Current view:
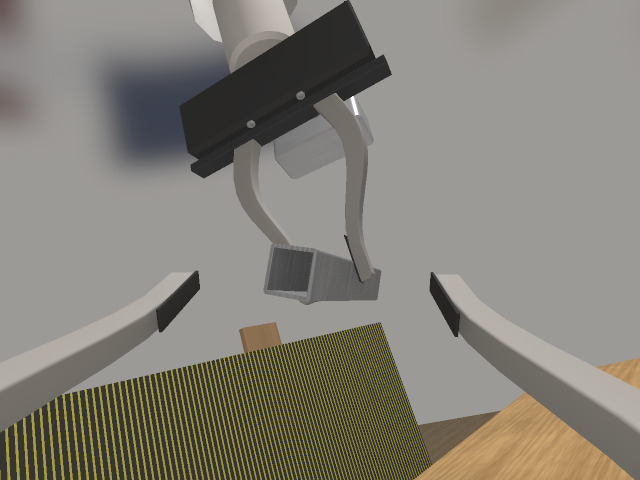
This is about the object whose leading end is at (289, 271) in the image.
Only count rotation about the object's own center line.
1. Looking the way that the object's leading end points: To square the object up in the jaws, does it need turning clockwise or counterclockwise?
Clockwise
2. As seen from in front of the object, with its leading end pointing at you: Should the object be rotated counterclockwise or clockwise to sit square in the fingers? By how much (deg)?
Counterclockwise, 30°
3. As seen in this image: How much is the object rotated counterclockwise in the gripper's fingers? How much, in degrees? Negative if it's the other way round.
-30
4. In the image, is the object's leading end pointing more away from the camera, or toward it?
Toward
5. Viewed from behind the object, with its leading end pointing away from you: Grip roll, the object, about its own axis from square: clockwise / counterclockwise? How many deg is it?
Counterclockwise, 30°
